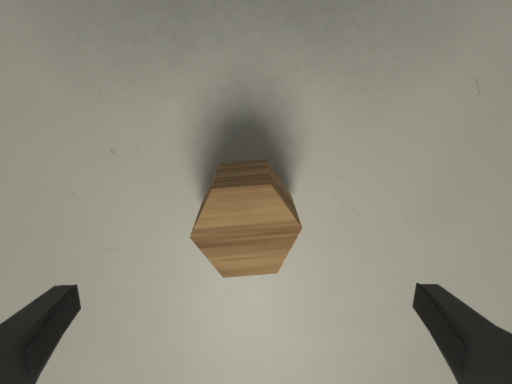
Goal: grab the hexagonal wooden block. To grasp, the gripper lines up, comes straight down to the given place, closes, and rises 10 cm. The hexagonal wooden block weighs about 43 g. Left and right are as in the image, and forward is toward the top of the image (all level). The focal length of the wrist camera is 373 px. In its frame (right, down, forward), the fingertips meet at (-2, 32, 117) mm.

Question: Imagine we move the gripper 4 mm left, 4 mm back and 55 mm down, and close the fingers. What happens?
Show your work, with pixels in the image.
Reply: Open fingertips: (123, 232) and (353, 232)
Their height above the table: 39 mm
Way in: clear.
The fingers overlap it by 5 mm from their tips.
Width at the pads: 49 mm
Once gripped, the pads press on it head-on.
Weight: about 43 g
Center of mass: (246, 214), 2 mm horizontally from the middle of where it's gripped
The pads can hold that.
Answer: It's held firmly, and lifts cleanly.

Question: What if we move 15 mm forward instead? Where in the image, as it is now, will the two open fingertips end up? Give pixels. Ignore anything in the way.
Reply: (72, 252) and (420, 251)

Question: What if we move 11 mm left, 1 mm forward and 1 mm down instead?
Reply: (46, 291) and (379, 290)

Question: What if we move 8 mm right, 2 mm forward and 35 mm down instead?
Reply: (136, 240) and (398, 239)

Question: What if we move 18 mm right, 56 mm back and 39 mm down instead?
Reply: (173, 350) and (400, 348)
